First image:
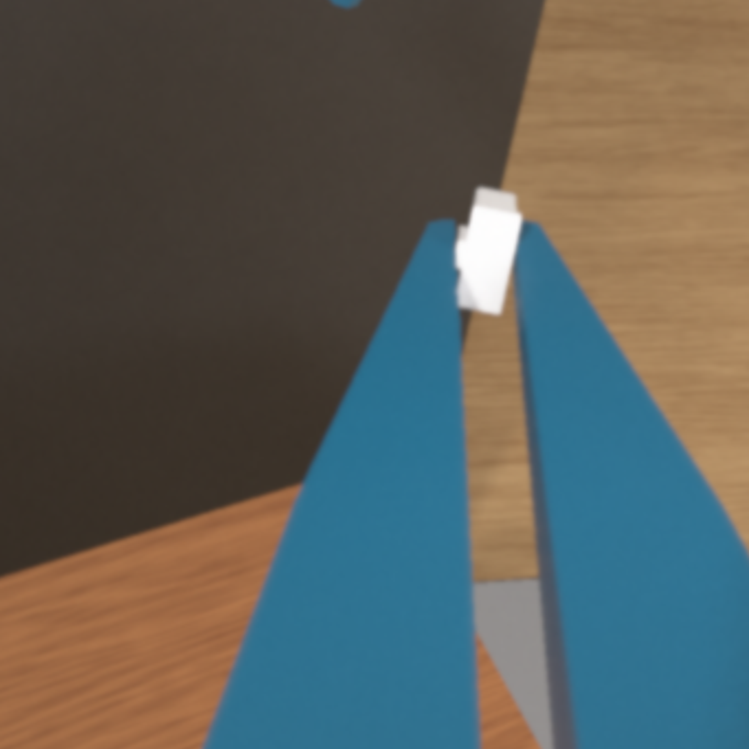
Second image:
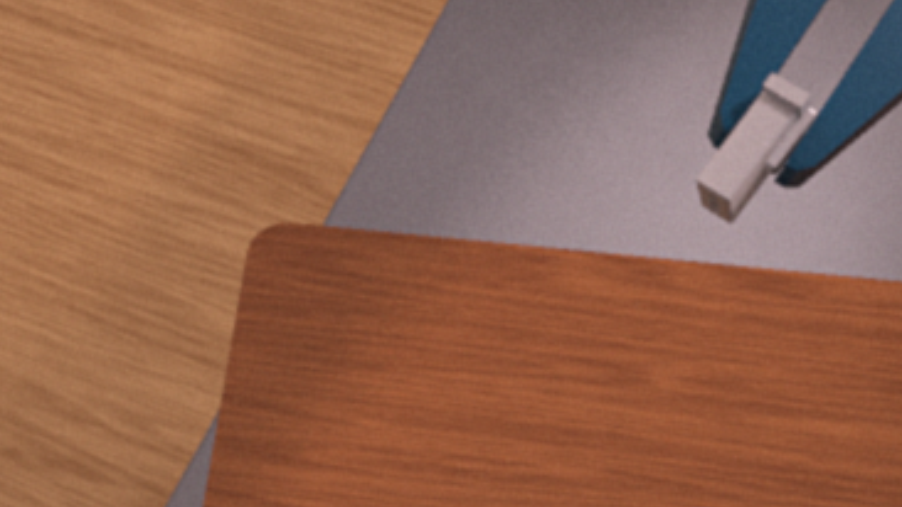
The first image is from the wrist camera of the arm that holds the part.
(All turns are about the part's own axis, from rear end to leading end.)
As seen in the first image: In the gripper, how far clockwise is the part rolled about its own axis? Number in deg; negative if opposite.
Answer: 11
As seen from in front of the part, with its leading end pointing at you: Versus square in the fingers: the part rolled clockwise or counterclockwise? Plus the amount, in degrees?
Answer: counterclockwise, 11 deg
